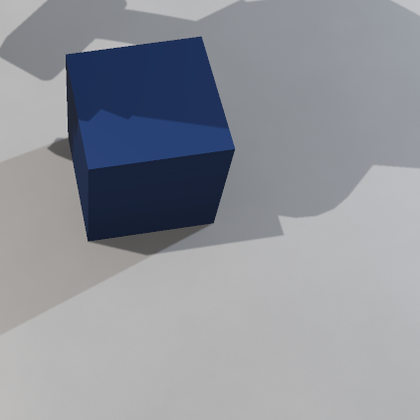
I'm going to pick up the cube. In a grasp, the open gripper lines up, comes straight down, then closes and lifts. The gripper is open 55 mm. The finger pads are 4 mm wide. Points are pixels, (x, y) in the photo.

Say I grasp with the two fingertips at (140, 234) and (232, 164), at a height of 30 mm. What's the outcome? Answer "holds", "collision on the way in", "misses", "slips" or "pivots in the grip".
slips
